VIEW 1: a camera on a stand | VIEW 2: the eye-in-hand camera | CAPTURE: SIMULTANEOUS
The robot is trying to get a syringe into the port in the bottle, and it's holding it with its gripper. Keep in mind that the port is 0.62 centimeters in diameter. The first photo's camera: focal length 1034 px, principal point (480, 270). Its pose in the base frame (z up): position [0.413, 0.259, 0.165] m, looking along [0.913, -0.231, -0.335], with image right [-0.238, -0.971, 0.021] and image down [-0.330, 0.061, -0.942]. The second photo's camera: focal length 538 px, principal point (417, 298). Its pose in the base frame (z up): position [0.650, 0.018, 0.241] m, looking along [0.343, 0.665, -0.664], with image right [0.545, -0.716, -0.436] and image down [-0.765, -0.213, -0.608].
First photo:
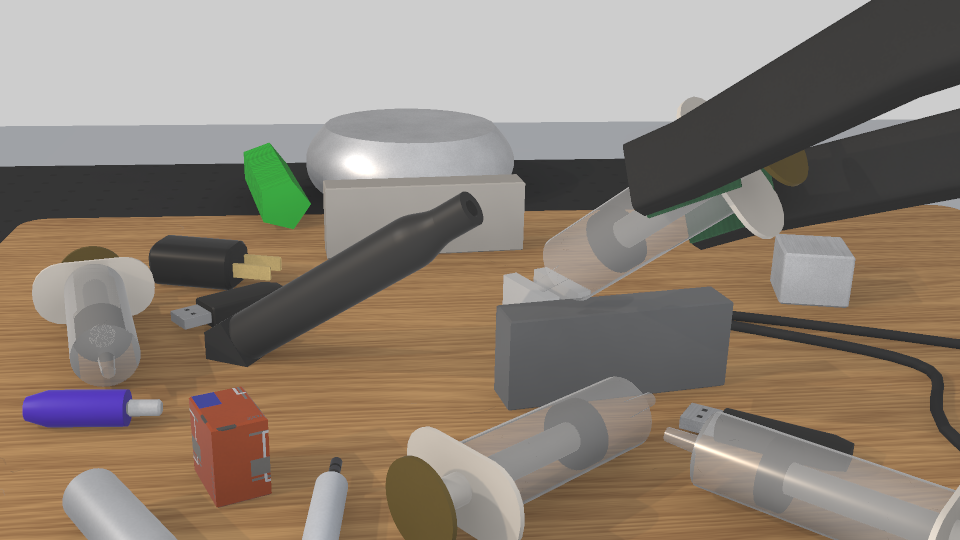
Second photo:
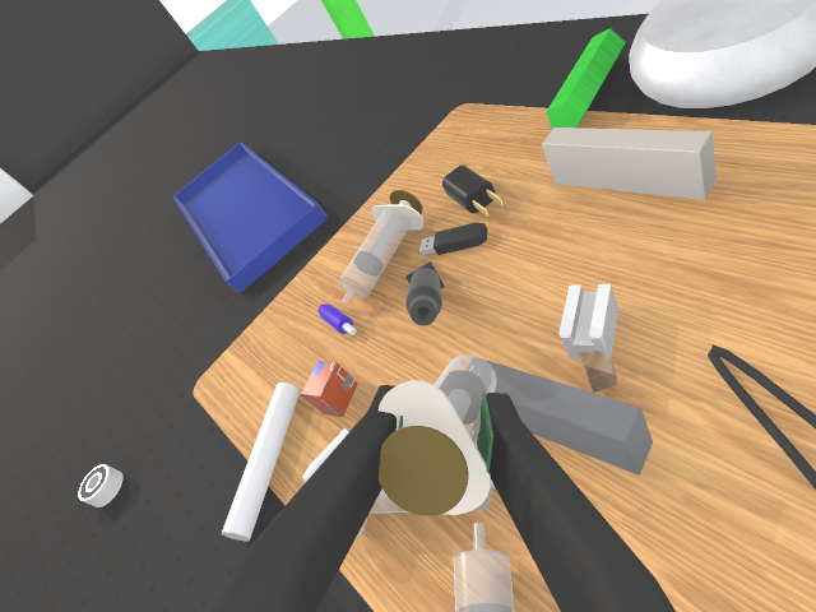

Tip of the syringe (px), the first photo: (541, 286)
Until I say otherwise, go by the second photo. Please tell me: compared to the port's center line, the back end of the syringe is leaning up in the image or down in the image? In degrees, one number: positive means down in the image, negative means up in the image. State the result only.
+1
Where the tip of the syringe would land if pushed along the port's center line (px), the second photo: (474, 367)
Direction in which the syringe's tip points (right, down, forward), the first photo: [-0.62, 0.42, 0.66]
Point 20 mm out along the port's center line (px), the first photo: (520, 180)
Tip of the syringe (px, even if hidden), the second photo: (475, 369)
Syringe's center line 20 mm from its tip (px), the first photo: (582, 260)
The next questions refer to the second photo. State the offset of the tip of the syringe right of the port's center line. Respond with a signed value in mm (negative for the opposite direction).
+24.3
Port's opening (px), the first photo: (471, 208)
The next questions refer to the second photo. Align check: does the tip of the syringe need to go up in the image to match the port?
Yes
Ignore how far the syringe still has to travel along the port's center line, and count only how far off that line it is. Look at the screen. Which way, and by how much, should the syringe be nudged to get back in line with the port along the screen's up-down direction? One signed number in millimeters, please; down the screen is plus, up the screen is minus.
-26.0 mm
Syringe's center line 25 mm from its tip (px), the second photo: (465, 387)
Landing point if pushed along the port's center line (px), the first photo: (532, 290)
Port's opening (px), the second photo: (423, 313)
